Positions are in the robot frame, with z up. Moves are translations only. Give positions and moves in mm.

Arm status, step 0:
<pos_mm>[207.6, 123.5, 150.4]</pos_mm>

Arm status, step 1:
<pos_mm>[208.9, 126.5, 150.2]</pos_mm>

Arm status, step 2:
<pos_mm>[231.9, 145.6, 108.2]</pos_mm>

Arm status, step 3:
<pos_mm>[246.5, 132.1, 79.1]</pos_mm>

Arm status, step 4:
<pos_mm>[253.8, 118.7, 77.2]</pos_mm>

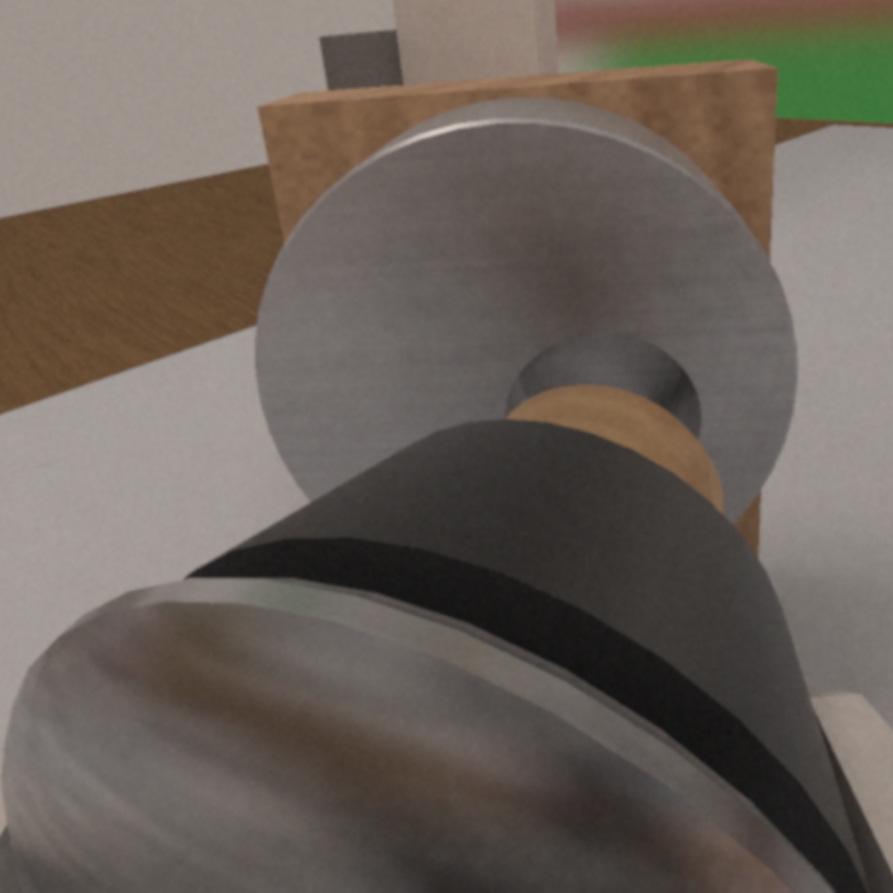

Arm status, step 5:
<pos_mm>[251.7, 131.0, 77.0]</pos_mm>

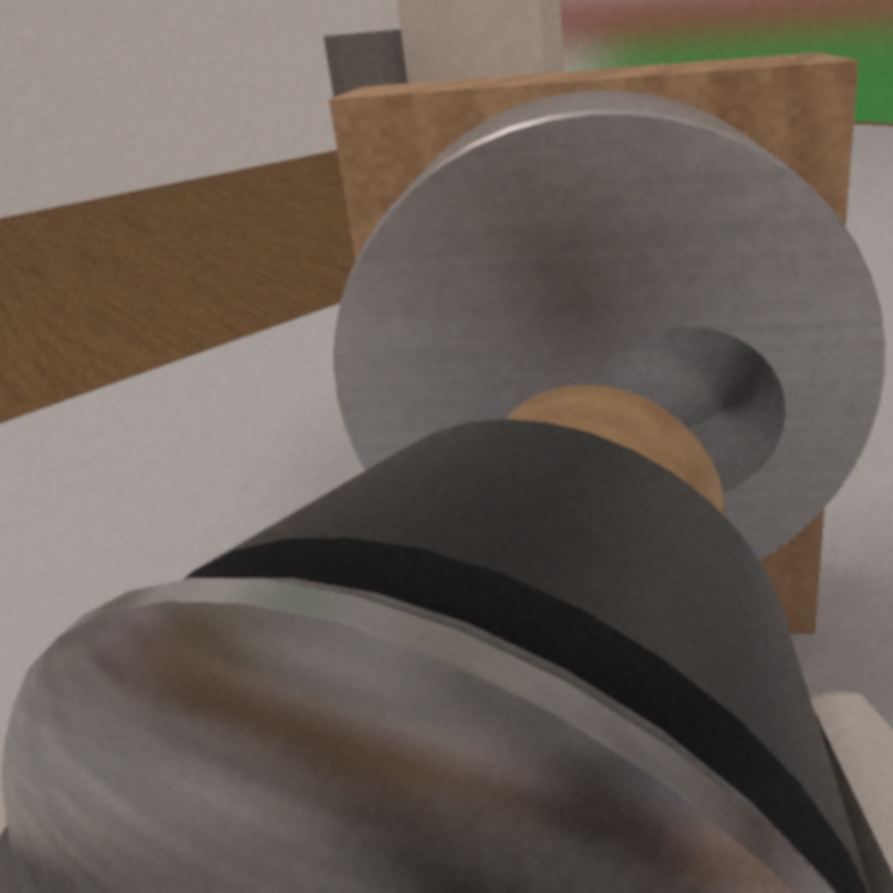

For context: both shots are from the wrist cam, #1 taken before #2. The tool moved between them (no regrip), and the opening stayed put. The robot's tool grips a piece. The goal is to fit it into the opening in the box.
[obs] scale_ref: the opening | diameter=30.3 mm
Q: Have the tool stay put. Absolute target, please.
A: [251.7, 131.0, 77.0]
